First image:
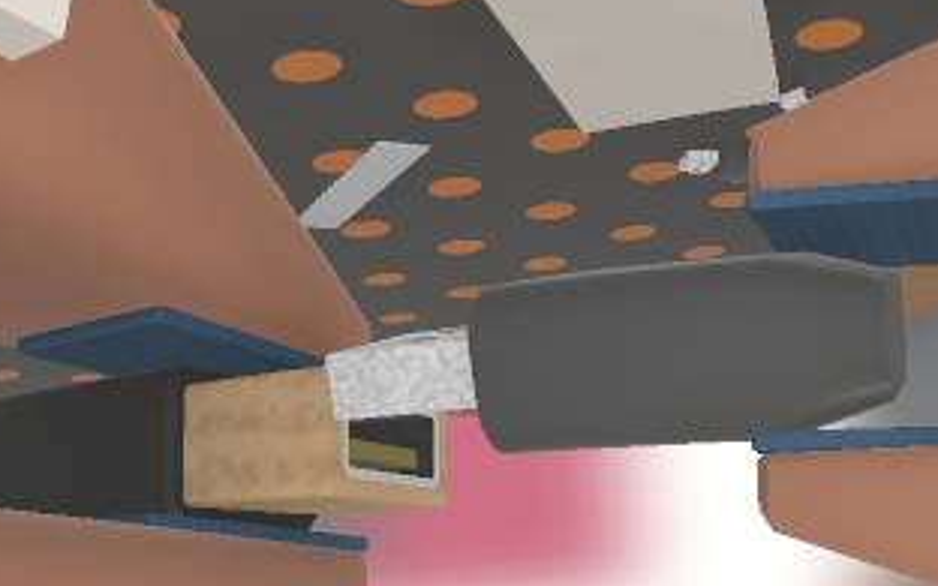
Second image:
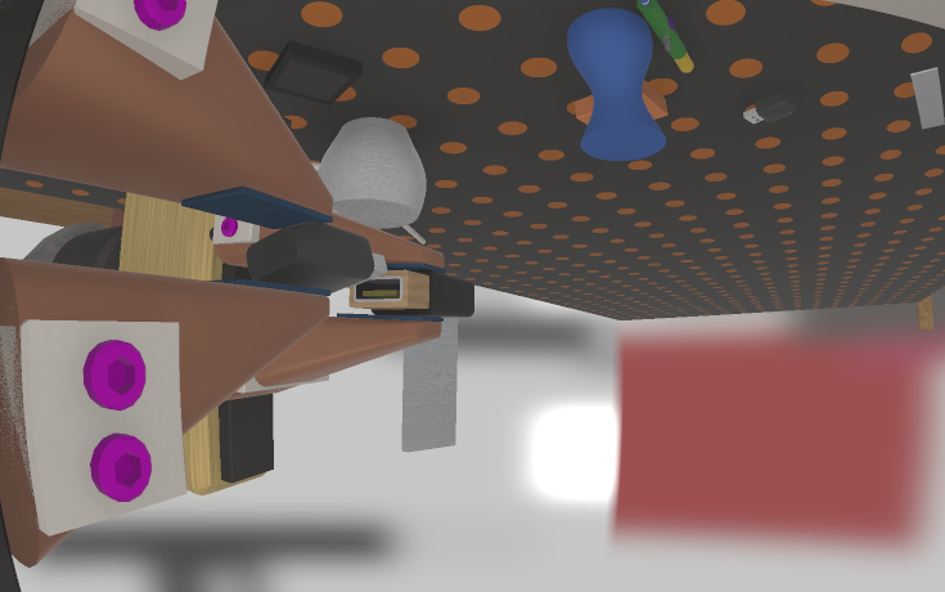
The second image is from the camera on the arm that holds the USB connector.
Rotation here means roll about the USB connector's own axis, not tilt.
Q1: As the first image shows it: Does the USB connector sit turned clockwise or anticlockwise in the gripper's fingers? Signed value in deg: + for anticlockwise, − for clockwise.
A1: 17.3
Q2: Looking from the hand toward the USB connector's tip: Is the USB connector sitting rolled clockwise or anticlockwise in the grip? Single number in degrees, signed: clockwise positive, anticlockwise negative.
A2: -17.3
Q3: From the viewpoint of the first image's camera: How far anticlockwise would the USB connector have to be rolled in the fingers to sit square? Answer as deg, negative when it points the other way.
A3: -17.3
